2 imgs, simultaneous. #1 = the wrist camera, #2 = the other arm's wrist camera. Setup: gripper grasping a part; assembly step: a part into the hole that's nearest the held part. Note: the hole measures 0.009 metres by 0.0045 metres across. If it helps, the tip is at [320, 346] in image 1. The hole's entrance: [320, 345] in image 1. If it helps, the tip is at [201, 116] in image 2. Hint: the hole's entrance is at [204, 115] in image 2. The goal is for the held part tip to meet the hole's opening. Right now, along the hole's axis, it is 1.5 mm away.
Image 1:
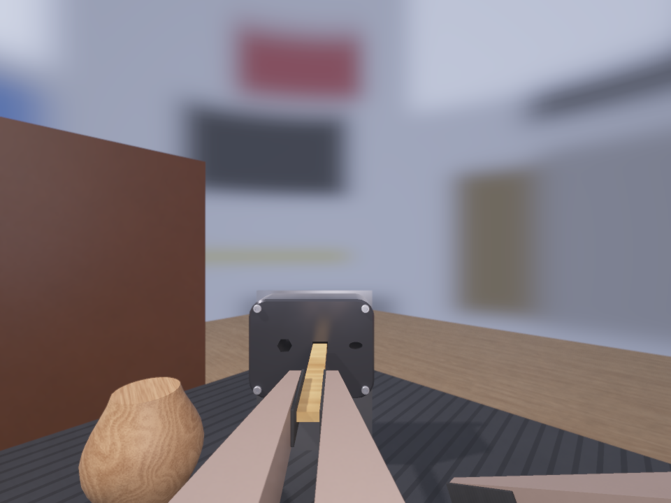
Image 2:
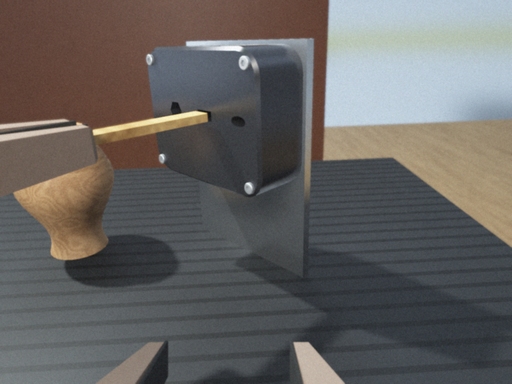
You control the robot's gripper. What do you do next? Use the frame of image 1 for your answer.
It's lined up and straight, so slide it straight in.
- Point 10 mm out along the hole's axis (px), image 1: [319, 351]
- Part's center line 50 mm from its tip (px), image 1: [313, 384]
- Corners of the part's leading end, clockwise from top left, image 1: [313, 343], [326, 343], [326, 349], [313, 349]
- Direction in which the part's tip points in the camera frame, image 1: [0.00, 0.00, 1.00]
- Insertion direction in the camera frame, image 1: [0.00, 0.00, 1.00]
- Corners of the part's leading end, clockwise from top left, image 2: [195, 111], [207, 113], [207, 121], [196, 119]
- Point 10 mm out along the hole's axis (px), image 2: [184, 119]
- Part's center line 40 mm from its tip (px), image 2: [109, 134]
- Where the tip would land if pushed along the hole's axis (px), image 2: [204, 115]
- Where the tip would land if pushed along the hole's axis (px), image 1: [320, 345]
